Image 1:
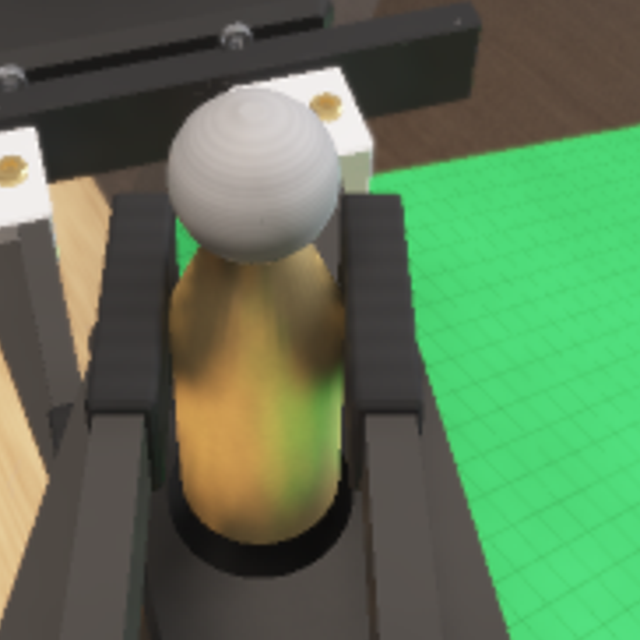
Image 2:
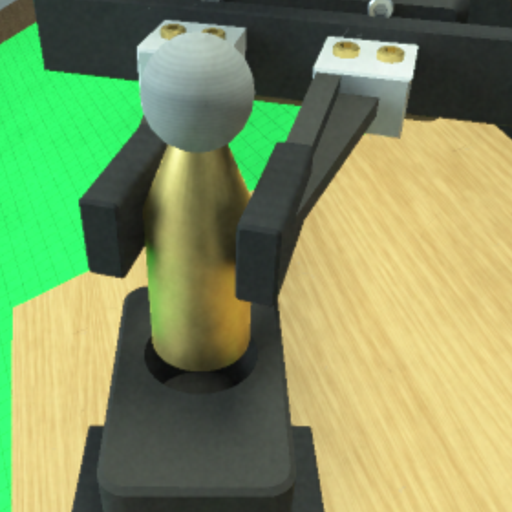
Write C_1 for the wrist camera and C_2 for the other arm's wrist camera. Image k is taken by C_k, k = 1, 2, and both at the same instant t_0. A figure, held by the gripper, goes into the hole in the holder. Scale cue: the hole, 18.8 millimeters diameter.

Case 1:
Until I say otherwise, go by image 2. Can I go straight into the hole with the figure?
Yes. It's lined up and straight, so push it straight in.
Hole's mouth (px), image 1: x=260, y=489
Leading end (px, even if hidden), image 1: x=260, y=473
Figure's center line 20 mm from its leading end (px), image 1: x=257, y=343
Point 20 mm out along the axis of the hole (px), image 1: x=257, y=364
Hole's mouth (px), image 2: x=201, y=352
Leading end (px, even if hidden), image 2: x=201, y=338
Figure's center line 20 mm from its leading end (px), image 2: x=199, y=236
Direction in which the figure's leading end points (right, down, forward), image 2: [0.00, 0.75, 0.66]
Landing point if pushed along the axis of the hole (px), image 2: x=201, y=351
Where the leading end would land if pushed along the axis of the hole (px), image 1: x=260, y=490
